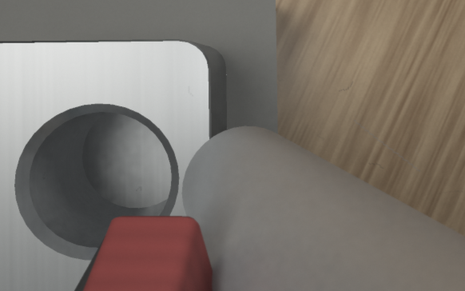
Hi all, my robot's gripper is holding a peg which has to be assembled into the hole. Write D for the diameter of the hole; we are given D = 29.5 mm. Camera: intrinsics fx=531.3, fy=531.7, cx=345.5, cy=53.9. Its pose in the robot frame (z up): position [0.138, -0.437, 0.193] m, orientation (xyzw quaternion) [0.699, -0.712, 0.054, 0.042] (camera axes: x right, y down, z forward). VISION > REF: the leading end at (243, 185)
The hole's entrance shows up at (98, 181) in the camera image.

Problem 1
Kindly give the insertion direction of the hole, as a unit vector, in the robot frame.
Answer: [0.00, 0.00, -1.00]

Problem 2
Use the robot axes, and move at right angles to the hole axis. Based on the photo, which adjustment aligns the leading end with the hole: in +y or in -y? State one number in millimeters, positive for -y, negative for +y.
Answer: -31
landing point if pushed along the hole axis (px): (245, 180)

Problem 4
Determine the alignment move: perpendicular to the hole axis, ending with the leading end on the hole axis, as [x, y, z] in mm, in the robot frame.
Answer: [1.2, 30.9, 0.0]
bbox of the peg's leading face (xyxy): [190, 133, 293, 237]
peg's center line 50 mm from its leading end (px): (318, 274)

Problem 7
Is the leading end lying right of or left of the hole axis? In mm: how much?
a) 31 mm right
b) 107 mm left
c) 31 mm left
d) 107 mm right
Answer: a

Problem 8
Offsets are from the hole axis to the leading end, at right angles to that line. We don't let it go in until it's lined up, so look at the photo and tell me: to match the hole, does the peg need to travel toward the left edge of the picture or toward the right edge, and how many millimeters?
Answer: Toward the left edge, 31 mm
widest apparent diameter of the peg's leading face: 109 px
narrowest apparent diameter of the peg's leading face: 99 px
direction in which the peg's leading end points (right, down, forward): [-0.37, 0.00, 0.93]

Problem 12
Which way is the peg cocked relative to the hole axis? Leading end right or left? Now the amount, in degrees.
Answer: left, 14°
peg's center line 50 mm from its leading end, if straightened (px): (221, 279)
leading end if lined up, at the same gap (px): (90, 186)
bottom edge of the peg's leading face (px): (243, 237)

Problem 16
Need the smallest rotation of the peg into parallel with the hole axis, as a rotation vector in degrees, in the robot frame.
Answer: [-14, 1, 0]
